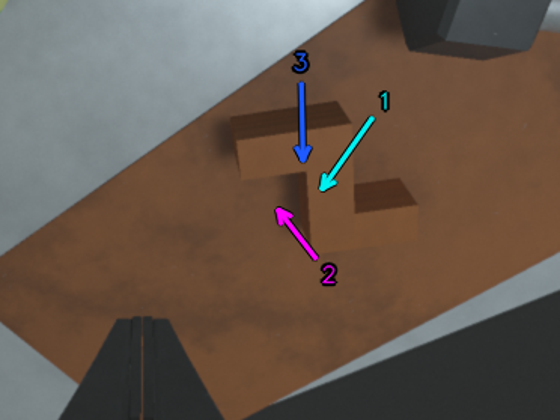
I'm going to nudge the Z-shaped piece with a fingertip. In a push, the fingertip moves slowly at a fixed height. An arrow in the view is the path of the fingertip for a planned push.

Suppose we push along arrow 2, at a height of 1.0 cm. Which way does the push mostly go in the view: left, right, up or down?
up

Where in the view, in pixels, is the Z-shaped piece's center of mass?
[324, 179]

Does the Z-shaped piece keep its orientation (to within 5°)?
No.
